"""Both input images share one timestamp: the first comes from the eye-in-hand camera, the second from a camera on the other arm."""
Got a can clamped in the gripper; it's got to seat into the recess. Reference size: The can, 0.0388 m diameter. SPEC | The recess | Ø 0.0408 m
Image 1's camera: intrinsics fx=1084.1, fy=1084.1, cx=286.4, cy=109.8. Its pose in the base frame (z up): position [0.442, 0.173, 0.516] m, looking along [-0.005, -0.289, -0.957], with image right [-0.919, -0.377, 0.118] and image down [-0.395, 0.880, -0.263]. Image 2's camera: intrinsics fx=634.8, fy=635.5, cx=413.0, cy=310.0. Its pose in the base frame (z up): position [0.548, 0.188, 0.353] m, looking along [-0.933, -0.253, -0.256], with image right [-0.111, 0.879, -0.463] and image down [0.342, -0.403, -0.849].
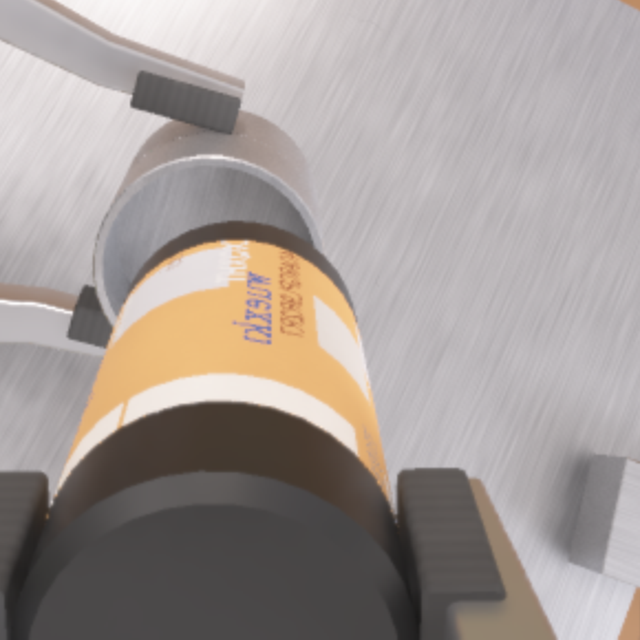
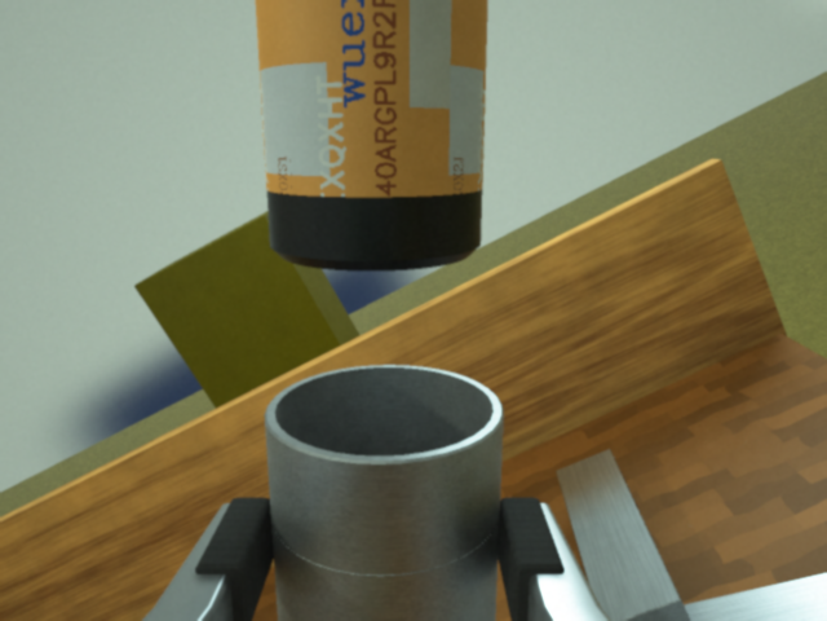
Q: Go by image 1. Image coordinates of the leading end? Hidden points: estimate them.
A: (238, 329)
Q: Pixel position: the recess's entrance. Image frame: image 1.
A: (209, 269)
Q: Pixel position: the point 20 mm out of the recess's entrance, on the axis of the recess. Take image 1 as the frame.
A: (203, 310)
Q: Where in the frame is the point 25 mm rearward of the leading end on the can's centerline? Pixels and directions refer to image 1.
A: (233, 400)
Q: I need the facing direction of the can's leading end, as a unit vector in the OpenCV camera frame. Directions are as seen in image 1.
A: [-0.01, -0.20, 0.98]
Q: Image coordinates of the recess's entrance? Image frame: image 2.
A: (384, 404)
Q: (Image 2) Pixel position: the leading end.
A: (376, 252)
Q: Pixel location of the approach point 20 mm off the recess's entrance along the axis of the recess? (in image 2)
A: (383, 301)
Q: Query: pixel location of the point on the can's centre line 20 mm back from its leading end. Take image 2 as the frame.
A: (374, 142)
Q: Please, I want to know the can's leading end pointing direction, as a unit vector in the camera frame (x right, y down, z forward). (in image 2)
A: [0.00, 0.97, 0.26]
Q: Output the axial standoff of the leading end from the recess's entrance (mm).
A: 27.9
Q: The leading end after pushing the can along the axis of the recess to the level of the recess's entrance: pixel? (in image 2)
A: (378, 392)
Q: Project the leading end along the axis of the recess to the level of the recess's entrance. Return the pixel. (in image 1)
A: (242, 271)
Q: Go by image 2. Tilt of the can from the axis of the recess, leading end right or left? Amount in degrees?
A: 0 degrees
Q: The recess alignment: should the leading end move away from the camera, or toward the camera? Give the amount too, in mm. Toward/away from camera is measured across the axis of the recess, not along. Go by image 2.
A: 6.1 mm toward
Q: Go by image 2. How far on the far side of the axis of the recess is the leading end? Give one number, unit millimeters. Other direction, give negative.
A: 6.1
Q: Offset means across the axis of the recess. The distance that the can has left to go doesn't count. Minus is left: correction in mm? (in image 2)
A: 1.2 mm
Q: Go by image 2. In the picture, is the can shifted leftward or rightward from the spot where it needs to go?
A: It's shifted leftward.
